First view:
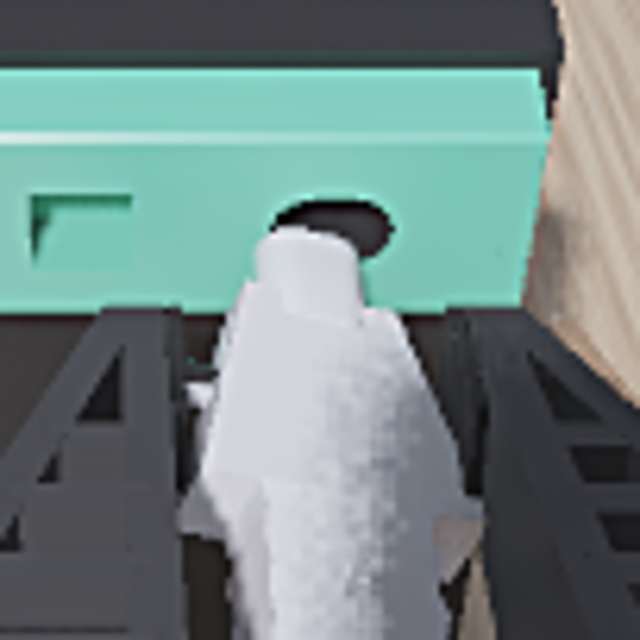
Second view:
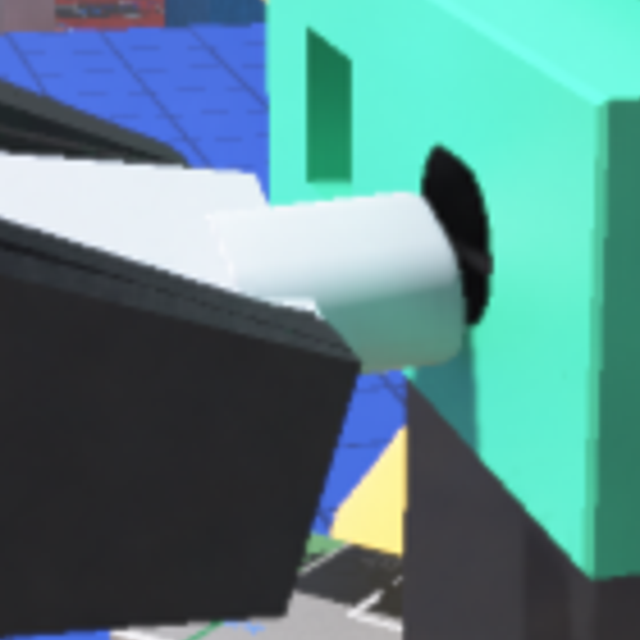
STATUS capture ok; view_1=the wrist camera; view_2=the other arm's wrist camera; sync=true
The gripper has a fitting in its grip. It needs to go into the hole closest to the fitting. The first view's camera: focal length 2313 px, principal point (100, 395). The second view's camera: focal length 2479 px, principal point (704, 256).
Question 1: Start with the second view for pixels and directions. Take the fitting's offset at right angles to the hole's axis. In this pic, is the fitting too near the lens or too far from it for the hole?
Too far
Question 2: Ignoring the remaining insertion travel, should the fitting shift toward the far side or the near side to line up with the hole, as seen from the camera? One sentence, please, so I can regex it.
It should shift toward the near side.
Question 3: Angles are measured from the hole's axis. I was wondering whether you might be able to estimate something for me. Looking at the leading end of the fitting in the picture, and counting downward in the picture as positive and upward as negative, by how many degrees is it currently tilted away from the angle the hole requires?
-2°
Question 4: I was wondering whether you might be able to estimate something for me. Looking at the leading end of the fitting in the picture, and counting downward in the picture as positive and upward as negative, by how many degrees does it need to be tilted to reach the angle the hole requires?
+2°
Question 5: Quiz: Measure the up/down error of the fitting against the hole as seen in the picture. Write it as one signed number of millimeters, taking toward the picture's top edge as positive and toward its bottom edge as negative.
-1.7 mm
